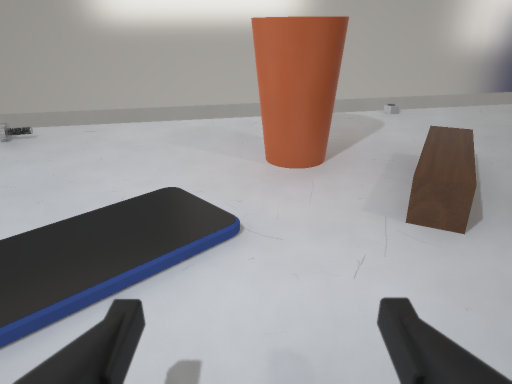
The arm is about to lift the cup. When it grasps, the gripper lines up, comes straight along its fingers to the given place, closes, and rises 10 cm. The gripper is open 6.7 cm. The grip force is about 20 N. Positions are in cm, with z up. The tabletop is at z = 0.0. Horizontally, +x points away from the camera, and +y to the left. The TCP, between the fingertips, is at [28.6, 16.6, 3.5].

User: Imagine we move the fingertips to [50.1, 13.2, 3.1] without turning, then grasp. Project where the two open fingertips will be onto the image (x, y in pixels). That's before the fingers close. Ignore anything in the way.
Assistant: [257, 130] and [340, 130]

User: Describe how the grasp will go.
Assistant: It slips out as the fingers close.

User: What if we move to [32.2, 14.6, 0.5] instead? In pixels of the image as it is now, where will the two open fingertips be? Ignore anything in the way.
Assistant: [226, 309] and [392, 308]
